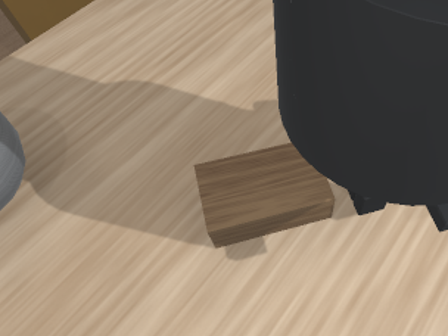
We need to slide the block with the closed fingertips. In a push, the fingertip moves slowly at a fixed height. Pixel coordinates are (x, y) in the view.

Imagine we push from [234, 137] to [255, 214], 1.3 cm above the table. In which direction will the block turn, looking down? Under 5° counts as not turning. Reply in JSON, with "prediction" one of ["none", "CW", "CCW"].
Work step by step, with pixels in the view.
In the view, it goes mostly down.
The center of mass is at [264, 191].
The push's line passes left of the center of mass.
Pushing down, left of the center of mass, turns it counterclockwise.
Answer: {"prediction": "CCW"}
